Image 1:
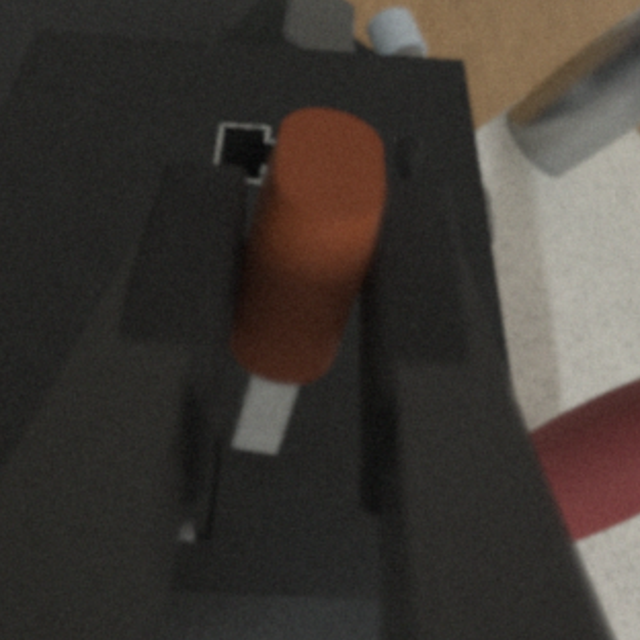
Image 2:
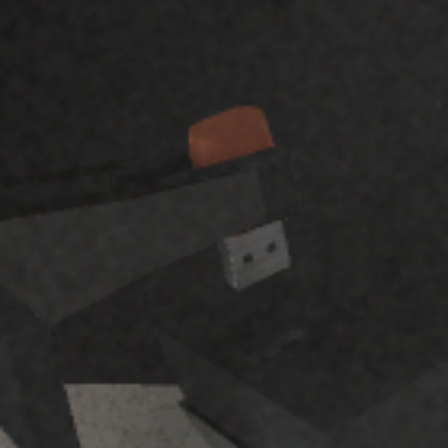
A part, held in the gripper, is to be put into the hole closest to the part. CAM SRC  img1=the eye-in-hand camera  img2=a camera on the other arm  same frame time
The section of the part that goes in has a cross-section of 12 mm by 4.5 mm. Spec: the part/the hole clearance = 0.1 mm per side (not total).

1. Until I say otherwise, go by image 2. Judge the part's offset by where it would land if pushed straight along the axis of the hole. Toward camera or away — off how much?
6.4 mm toward the camera.

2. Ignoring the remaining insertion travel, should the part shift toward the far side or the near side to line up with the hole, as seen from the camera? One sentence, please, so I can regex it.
It should shift toward the far side.

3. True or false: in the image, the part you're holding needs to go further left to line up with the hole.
True

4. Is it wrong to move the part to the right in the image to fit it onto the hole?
Yes

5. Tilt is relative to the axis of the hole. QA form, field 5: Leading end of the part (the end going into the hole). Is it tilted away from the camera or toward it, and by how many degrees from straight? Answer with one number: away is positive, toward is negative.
7°

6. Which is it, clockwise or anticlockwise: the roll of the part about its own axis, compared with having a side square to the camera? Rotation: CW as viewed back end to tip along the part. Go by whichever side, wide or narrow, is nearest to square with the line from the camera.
Anticlockwise

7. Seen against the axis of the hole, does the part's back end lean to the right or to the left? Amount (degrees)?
Right, 8°
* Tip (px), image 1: x=259, y=399
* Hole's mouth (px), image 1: x=196, y=486
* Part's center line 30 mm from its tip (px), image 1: x=326, y=174
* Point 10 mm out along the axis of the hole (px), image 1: x=194, y=439
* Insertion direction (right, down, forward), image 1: [-0.08, 0.76, 0.64]
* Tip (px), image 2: x=259, y=274
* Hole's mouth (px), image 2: x=276, y=346
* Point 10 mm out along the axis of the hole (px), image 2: x=260, y=304
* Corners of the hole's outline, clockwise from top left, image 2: x=246, y=357, x=295, y=328, x=306, y=334, x=257, y=364
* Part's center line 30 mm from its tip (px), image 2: x=227, y=130
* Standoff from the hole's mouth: 18.8 mm
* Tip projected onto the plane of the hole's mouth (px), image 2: x=291, y=356
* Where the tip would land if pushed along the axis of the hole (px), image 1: x=255, y=492

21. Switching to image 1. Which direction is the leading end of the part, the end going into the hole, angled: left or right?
left
